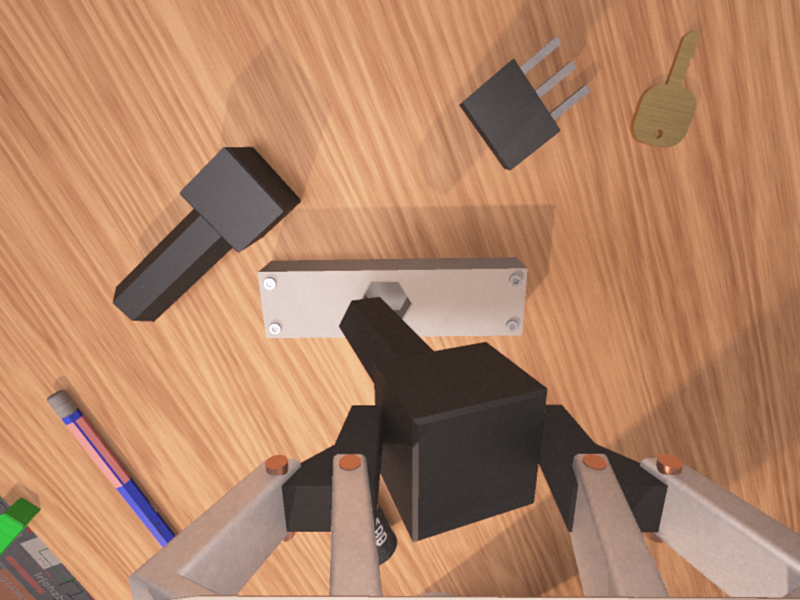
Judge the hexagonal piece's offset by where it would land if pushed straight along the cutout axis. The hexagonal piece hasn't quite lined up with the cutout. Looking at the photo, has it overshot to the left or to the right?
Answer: It has overshot to the left.
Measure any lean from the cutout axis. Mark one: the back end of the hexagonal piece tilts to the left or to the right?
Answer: right
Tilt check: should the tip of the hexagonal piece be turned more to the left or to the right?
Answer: right
